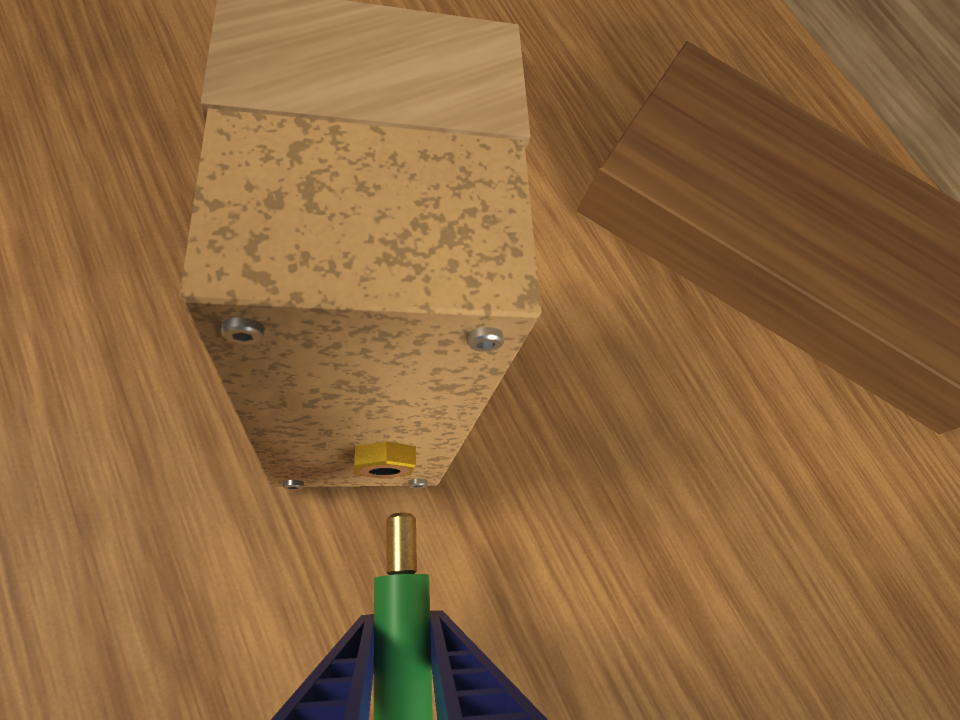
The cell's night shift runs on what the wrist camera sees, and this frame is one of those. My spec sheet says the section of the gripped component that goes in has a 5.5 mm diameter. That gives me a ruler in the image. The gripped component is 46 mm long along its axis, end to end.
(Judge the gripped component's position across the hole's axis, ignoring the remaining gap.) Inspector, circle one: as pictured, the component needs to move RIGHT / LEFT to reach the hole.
Left
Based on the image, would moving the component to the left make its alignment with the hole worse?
No
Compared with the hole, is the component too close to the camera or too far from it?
Too far
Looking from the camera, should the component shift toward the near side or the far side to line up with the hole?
Near side
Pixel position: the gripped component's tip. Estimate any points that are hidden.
[401, 514]
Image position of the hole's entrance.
[384, 471]
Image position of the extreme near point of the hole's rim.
[384, 467]
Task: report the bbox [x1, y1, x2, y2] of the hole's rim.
[368, 467, 400, 475]
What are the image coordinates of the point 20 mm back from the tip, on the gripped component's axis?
[402, 630]
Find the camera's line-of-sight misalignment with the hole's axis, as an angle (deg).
77
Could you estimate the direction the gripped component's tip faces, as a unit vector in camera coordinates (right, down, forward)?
[-0.06, -0.92, 0.39]
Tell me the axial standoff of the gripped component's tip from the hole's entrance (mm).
8
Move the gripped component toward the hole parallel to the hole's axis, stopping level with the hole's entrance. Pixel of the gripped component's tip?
[400, 473]
